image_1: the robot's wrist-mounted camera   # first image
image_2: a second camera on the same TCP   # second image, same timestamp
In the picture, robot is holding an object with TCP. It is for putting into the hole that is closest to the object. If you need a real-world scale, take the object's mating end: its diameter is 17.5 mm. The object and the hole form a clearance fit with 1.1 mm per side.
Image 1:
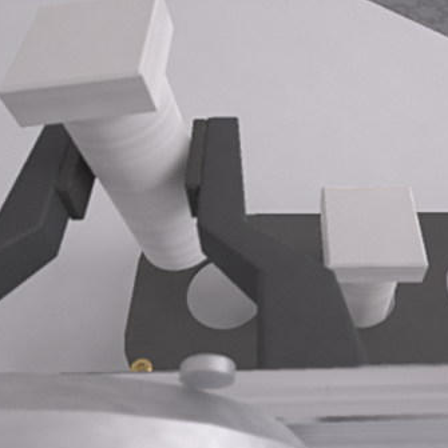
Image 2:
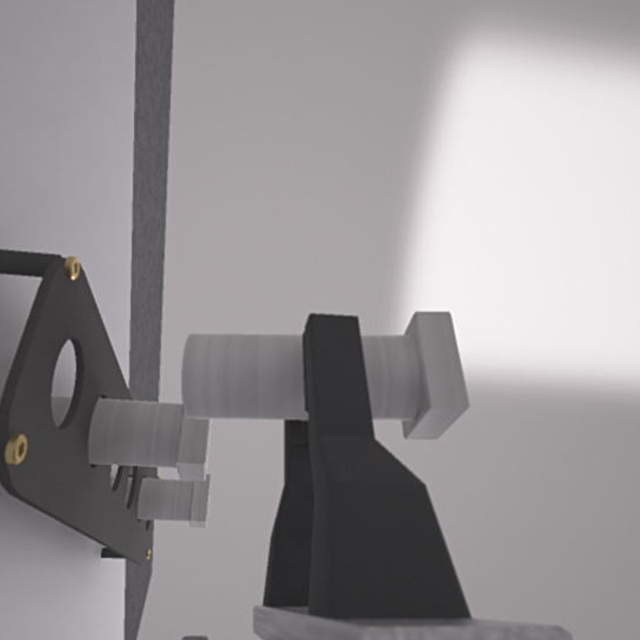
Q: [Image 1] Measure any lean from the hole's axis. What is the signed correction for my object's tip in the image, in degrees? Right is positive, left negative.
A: -7°
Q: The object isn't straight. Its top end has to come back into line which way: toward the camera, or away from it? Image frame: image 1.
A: toward
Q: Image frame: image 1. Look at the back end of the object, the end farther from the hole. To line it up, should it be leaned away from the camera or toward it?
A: Toward it
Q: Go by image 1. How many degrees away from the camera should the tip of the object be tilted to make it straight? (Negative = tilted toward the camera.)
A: 2°
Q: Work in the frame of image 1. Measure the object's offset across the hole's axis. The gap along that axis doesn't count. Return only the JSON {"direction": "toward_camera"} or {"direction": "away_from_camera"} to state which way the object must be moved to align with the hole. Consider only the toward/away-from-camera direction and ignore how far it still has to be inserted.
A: {"direction": "toward_camera"}
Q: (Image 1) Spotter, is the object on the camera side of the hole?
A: No
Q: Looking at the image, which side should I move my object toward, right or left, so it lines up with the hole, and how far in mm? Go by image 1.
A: Right, 7 mm
